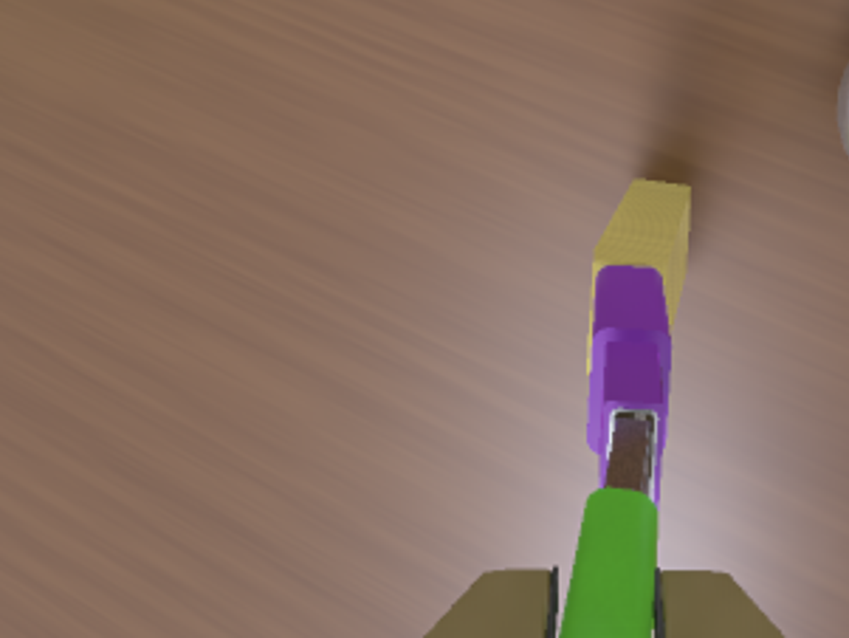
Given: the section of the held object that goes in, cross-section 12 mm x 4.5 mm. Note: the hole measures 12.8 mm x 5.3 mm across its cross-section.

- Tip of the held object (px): (631, 462)
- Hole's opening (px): (631, 460)
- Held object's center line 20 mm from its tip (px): (611, 618)
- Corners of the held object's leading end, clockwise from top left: (615, 415), (650, 419), (647, 509), (613, 505)
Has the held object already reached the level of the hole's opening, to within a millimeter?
Yes
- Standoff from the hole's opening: 0 mm
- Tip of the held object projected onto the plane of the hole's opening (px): (631, 460)
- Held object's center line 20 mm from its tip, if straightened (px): (637, 618)
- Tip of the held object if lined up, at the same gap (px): (631, 463)
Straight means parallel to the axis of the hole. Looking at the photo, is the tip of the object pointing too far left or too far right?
It's pointing too far right.
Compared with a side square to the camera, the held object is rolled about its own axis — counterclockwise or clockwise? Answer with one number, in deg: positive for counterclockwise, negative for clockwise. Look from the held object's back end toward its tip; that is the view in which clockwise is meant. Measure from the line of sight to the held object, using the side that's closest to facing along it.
+5
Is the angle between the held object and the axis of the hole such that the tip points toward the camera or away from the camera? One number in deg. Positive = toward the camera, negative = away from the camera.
0
